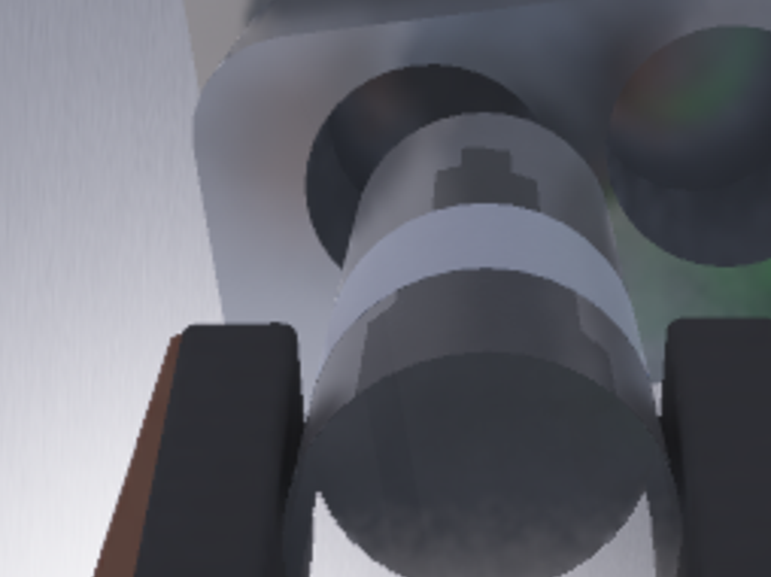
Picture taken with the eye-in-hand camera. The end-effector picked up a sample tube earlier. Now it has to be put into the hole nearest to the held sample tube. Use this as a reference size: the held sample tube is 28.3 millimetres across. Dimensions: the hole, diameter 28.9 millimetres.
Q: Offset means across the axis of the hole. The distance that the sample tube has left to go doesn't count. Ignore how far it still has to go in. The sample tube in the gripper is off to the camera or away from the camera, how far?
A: Away from the camera, 3 mm.
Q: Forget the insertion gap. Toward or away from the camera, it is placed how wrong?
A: Too far away from the camera
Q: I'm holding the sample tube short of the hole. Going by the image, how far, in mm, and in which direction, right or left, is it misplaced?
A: 6 mm, right
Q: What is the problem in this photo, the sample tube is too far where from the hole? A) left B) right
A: B
